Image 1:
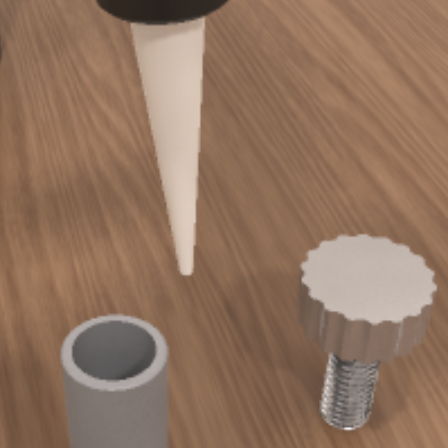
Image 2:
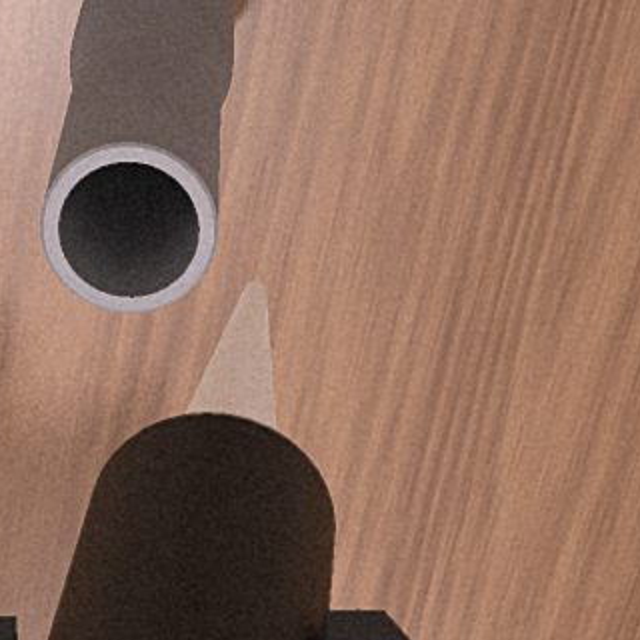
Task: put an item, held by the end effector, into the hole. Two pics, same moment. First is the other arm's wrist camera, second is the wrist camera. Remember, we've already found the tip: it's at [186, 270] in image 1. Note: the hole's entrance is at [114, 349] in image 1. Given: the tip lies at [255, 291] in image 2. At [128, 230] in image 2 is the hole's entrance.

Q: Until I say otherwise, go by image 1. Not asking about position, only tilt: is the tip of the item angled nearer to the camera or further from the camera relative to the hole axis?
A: Further
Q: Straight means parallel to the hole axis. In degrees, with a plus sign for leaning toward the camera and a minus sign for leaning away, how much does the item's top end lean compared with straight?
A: +1.7°
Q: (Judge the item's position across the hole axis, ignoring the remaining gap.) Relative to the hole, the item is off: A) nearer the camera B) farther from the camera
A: B
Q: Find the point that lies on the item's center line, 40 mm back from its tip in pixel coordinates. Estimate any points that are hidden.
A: [170, 63]
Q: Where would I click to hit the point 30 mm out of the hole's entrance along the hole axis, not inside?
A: [107, 211]
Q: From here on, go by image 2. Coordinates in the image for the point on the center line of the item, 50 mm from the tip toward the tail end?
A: [213, 514]
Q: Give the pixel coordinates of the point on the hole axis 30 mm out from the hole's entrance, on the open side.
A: [114, 336]
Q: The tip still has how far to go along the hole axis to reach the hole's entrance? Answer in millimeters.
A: 14.3 mm
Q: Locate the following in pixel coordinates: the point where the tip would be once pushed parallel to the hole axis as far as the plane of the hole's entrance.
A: [253, 243]
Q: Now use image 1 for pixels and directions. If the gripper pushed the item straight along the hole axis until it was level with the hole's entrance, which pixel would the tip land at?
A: [185, 332]
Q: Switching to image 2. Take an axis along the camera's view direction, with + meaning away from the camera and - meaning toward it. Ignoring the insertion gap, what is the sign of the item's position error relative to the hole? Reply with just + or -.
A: +
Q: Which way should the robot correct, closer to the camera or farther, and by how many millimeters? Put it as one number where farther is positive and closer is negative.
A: -0.7 mm
